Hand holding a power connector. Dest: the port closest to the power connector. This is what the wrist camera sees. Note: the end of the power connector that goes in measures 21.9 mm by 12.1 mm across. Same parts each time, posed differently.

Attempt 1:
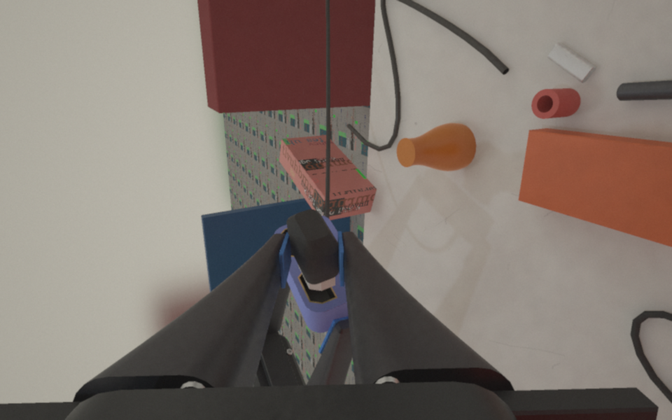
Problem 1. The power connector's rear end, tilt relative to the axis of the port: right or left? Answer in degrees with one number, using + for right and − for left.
0.0
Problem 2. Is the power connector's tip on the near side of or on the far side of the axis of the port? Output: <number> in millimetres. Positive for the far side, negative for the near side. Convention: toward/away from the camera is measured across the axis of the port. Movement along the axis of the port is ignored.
0.0
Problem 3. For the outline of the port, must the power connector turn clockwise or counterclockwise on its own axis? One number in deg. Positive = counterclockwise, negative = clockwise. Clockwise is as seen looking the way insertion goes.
0.0
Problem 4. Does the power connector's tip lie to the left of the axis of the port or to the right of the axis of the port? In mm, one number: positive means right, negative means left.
0.0
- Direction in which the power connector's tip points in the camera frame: [0.02, 0.72, 0.69]
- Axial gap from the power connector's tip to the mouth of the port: 10.2 mm

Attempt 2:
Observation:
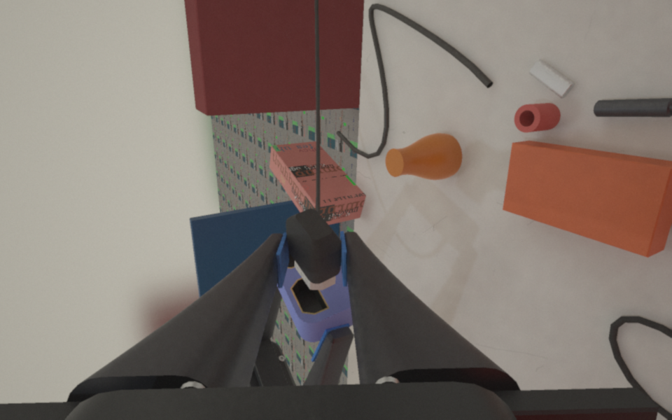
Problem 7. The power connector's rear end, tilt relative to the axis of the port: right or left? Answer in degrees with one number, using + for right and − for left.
+2.4
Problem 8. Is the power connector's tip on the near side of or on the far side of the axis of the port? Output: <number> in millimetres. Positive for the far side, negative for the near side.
+0.4
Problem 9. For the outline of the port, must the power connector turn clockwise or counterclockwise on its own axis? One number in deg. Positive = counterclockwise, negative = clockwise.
-6.3
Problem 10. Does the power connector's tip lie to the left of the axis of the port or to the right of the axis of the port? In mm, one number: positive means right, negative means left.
+3.3
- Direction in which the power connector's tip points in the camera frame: [-0.04, 0.74, 0.68]
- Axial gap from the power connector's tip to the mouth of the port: 18.7 mm
